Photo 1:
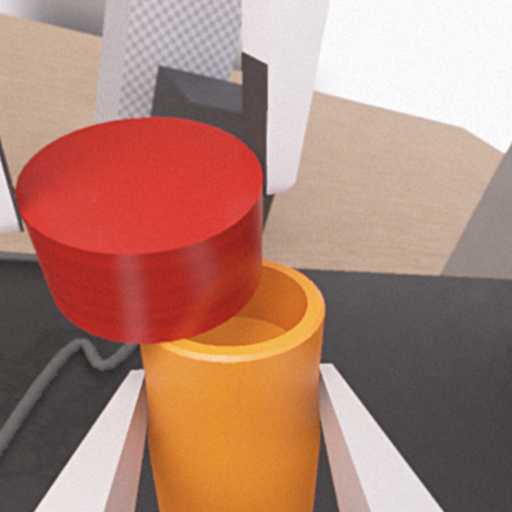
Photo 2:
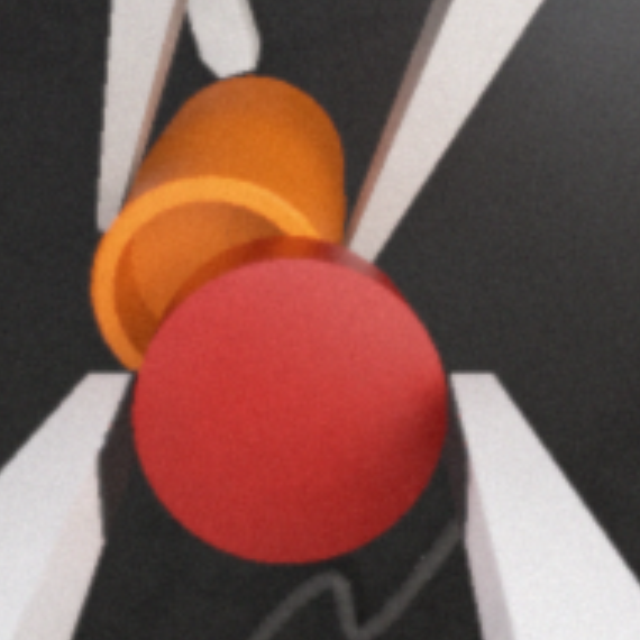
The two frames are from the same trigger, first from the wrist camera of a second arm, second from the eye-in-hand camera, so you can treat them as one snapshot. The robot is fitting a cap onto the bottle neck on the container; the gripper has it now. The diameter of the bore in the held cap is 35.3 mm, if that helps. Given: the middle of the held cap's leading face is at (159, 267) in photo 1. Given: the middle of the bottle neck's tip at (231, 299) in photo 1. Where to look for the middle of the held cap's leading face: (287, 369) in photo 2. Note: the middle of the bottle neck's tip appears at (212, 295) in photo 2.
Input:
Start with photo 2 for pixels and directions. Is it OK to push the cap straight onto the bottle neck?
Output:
Not yet. Tilt the cap's back end 2 degrees left and 11 degrees farther from the camera, pivoting on its leading end. Shift the cap 12.4 mm left and 7.2 mm closer to the camera. Then guide it straight on.

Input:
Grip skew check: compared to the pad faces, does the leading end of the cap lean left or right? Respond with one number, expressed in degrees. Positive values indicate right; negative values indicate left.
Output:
-5
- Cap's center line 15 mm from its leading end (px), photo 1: (146, 199)
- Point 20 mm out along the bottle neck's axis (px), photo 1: (228, 197)
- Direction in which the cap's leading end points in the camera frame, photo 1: [-0.05, 0.64, 0.76]
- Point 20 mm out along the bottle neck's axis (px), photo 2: (193, 358)
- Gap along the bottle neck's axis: 3.8 mm
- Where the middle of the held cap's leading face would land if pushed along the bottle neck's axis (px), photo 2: (288, 357)
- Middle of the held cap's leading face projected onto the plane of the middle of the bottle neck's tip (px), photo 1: (161, 285)

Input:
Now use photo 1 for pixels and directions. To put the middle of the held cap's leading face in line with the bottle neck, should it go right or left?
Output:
Right

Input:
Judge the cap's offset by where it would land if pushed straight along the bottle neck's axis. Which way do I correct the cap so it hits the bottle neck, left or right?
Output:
right

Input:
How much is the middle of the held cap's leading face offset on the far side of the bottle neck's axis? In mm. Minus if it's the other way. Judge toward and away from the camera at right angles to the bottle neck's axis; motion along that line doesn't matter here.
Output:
6.5

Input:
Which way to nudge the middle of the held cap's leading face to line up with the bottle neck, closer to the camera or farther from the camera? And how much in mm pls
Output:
Closer, 6.5 mm
